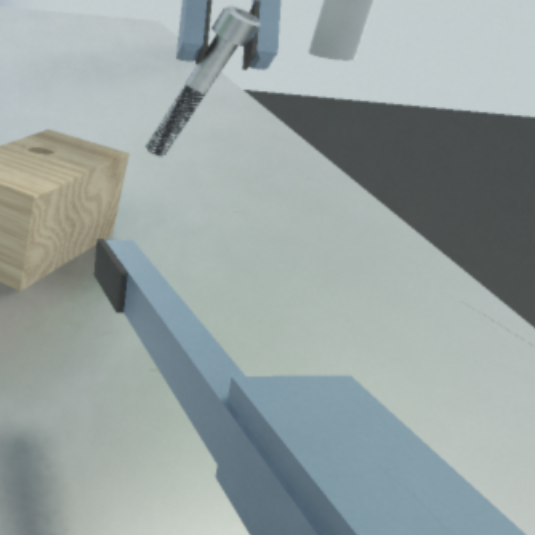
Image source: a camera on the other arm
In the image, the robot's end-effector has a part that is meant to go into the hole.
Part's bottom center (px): [154, 151]
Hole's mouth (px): [41, 148]
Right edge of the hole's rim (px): [54, 150]
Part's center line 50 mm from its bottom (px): [239, 21]
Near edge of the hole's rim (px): [39, 152]
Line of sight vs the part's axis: 68°
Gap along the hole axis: 3 mm
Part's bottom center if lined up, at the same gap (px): [42, 141]
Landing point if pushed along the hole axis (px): [153, 158]
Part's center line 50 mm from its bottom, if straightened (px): [188, 3]
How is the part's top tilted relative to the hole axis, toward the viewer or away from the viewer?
Toward
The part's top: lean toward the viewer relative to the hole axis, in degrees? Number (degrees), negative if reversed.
+7
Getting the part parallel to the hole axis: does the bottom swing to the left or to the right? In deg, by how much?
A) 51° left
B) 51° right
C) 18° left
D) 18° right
D
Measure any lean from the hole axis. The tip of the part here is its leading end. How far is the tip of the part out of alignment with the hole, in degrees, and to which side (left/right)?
18 degrees, left
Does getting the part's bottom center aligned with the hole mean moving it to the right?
No
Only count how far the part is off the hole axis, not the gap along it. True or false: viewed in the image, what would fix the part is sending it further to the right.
False
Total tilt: 20°
